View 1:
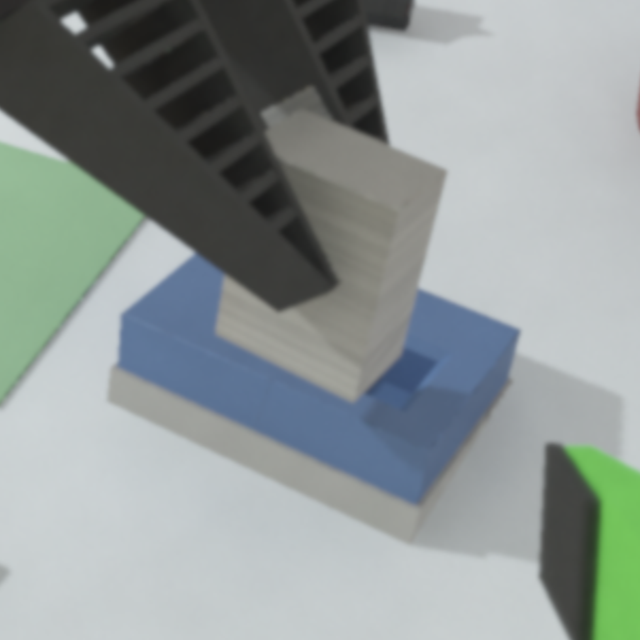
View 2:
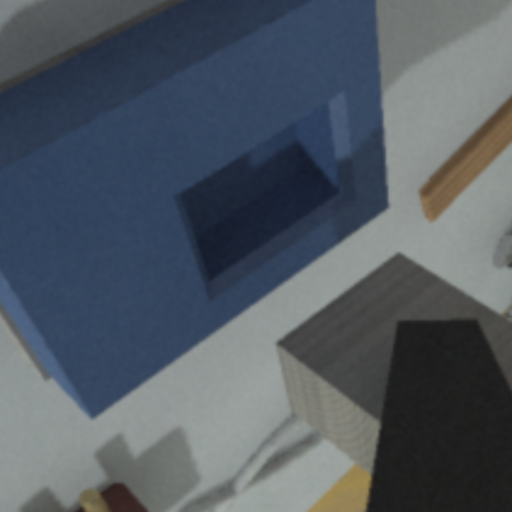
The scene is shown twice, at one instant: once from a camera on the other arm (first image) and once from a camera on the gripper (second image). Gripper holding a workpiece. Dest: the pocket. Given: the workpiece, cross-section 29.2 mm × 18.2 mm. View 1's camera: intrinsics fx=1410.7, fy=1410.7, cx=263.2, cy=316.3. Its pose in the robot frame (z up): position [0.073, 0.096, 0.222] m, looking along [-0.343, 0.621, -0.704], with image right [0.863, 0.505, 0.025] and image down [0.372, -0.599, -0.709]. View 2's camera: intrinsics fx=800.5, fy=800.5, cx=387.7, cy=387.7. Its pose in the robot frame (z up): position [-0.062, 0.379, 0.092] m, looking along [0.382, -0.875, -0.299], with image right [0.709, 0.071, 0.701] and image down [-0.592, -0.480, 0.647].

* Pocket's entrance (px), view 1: (353, 348)
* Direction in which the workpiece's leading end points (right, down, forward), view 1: [-0.15, 0.80, 0.58]
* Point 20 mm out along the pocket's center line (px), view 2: (359, 256)
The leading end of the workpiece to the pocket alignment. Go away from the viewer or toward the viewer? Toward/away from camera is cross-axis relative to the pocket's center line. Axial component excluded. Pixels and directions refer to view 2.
Toward
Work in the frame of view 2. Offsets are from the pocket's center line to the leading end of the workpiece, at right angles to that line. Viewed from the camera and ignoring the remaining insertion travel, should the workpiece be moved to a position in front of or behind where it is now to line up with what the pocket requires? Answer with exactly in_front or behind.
in_front
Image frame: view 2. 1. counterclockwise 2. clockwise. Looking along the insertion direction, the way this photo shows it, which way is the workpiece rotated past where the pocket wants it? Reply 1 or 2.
2
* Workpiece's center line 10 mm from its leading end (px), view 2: (383, 358)
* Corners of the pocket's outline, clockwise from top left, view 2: (188, 199), (336, 106), (347, 197), (216, 287)
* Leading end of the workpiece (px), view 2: (343, 330)
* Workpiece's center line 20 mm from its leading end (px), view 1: (326, 255)
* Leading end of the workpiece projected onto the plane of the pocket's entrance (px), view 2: (292, 291)
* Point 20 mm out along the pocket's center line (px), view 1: (369, 266)
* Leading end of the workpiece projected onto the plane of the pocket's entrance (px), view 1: (298, 404)
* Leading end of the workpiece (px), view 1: (308, 346)
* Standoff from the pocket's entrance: 13.9 mm
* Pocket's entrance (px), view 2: (275, 198)
